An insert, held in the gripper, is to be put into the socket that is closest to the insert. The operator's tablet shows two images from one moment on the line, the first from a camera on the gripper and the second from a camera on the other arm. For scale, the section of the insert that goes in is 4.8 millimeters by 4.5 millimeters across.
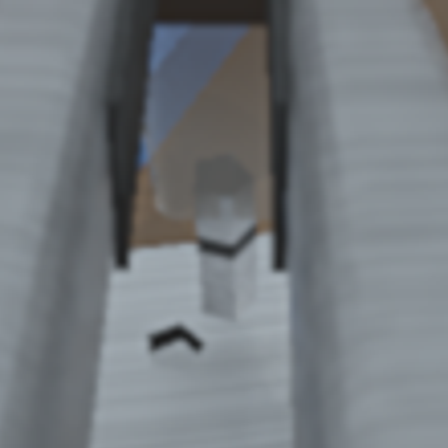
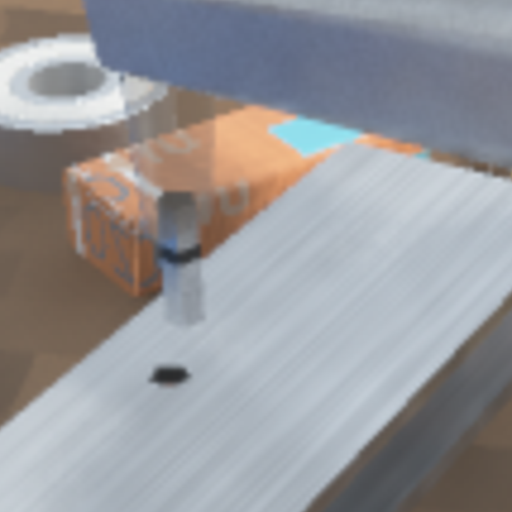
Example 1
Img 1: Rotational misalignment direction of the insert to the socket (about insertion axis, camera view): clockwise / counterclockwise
clockwise

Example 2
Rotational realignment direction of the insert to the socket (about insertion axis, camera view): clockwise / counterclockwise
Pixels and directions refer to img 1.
counterclockwise

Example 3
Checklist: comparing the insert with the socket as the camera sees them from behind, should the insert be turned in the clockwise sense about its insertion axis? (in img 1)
No

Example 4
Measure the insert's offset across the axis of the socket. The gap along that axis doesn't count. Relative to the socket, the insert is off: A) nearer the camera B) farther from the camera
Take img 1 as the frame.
B

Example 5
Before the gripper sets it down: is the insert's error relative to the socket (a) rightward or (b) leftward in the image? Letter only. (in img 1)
a

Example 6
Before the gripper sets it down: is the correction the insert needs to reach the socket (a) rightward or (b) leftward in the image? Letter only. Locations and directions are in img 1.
b
